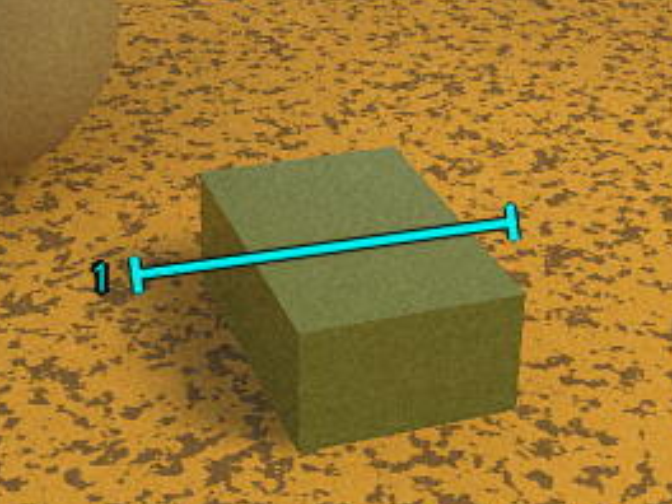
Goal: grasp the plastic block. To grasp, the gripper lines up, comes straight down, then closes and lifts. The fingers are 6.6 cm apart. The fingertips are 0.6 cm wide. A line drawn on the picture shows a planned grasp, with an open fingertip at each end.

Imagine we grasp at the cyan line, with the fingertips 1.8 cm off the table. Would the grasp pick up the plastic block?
Yes
